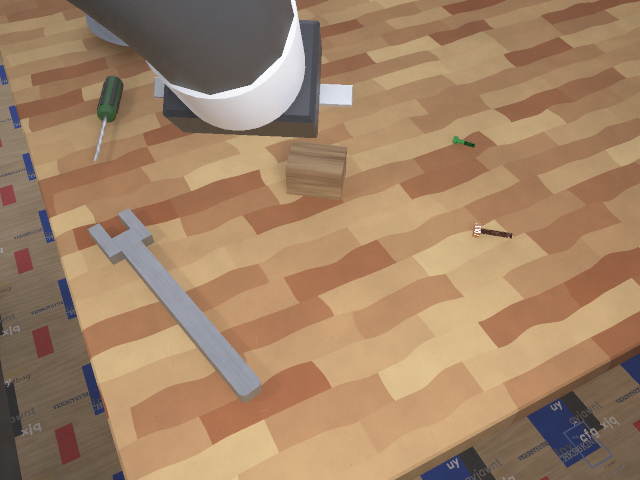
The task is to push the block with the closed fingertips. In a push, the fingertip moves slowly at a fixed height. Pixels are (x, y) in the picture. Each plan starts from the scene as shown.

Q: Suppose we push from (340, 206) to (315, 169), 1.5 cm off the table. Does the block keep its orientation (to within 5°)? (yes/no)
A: no

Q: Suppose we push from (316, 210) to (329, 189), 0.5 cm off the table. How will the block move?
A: It slides, and turns counterclockwise by about 15° (seen from above).

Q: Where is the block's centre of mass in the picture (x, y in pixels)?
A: (316, 170)
